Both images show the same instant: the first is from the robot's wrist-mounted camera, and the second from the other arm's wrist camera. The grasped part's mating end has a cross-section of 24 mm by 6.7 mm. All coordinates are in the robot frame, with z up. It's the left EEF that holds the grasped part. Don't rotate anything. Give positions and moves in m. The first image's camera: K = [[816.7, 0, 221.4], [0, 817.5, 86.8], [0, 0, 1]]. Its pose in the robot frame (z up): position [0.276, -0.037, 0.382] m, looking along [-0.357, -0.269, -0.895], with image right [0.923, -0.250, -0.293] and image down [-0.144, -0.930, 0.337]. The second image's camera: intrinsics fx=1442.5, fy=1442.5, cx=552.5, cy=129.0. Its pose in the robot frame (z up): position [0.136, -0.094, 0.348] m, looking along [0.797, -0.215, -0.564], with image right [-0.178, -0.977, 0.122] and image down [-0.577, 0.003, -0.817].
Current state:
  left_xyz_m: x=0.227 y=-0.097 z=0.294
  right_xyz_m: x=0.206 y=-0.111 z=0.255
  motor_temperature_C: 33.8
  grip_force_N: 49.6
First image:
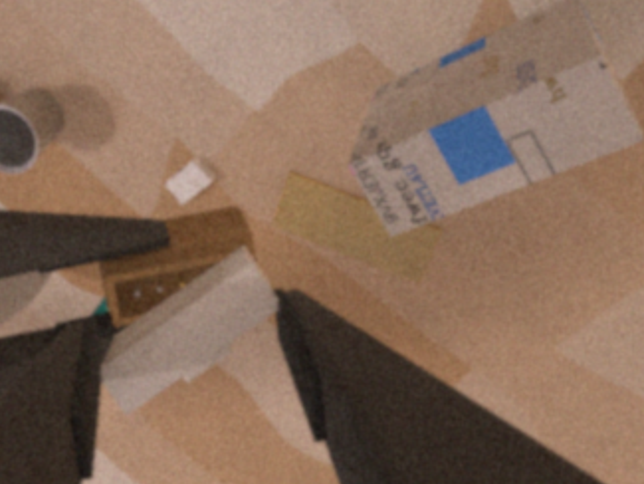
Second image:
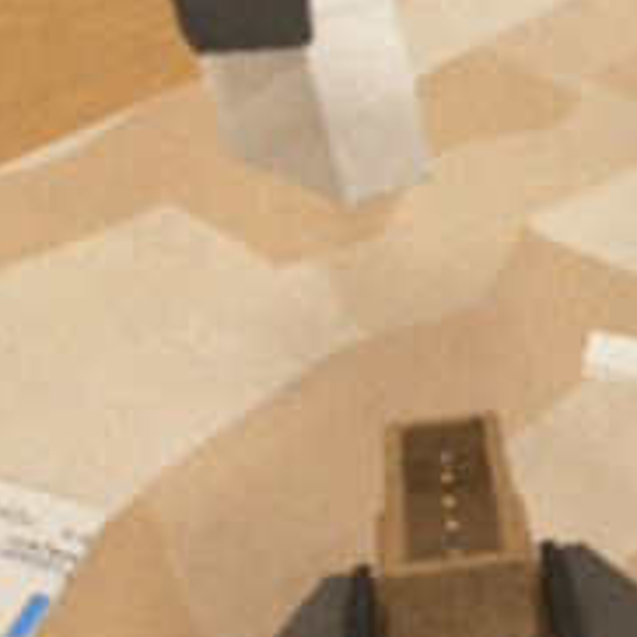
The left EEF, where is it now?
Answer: x=0.227 y=-0.097 z=0.294
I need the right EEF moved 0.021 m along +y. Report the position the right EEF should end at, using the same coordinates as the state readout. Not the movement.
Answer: x=0.206 y=-0.090 z=0.255
